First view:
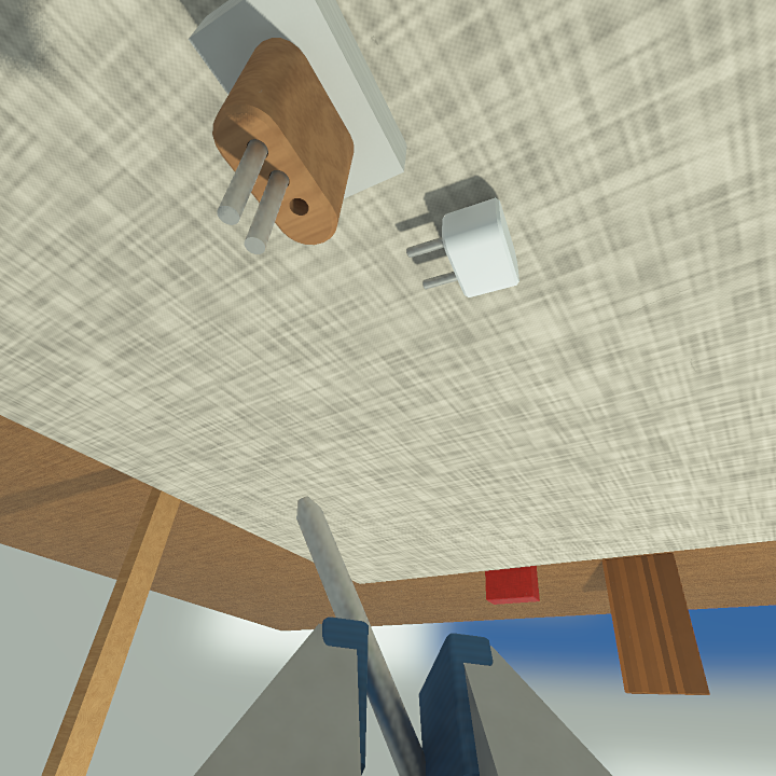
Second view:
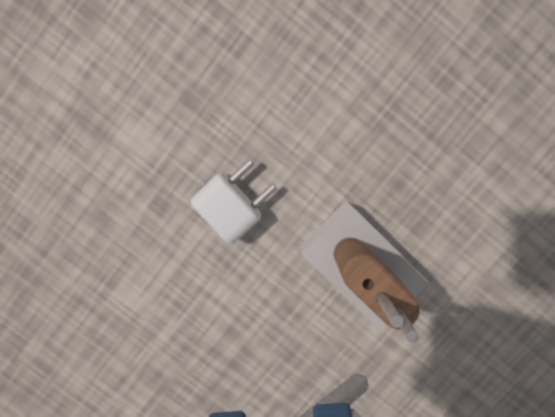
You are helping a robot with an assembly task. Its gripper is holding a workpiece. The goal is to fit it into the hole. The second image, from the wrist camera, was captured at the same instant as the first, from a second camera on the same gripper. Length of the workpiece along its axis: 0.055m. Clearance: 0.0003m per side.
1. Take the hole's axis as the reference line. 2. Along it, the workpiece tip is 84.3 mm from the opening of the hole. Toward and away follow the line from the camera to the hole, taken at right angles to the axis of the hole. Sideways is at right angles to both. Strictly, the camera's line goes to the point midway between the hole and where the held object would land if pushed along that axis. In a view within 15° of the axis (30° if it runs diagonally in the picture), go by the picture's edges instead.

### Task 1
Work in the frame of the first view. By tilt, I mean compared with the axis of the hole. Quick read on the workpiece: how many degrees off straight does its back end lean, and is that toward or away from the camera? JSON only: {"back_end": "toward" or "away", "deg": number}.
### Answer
{"back_end": "away", "deg": 8}
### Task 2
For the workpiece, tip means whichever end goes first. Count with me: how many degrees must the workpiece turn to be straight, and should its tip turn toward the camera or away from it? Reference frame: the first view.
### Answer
8 degrees, away from the camera.
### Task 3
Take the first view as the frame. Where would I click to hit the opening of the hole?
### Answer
(299, 206)
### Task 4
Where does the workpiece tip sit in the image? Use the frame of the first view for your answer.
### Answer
(302, 498)
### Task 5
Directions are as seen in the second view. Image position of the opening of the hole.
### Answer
(368, 284)
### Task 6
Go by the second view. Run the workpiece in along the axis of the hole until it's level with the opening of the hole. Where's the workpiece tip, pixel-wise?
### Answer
(332, 282)
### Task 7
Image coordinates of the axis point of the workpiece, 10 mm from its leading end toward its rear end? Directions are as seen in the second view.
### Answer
(347, 393)
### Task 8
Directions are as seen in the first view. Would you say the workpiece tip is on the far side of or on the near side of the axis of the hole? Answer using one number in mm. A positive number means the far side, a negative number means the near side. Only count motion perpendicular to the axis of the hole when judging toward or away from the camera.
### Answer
1.1
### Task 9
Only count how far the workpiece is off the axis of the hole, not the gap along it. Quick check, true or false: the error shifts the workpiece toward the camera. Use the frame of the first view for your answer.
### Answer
False
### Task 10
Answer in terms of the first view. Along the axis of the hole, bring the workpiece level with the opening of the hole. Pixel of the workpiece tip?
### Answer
(354, 227)
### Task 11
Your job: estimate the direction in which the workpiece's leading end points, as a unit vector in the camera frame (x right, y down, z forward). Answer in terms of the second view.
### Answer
[0.58, -0.01, 0.82]
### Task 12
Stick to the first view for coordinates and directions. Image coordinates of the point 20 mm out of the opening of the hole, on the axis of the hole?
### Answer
(284, 252)
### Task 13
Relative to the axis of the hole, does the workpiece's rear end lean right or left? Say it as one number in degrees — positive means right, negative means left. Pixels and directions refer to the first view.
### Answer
33
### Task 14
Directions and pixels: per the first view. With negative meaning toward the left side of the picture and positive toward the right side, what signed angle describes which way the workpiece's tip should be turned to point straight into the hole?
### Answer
+33°
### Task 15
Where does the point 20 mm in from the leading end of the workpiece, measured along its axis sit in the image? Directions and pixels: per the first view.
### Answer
(344, 601)
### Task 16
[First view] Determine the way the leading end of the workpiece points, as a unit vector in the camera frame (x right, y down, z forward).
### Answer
[-0.43, -0.86, 0.29]
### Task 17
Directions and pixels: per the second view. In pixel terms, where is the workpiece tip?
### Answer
(364, 379)
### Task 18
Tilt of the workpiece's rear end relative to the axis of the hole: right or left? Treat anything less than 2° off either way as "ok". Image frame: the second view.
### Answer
left
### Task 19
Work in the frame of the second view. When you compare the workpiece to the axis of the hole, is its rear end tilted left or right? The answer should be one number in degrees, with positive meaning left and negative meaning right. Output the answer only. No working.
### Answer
27
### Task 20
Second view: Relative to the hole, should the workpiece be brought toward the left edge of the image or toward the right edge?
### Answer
It should be brought toward the right edge.
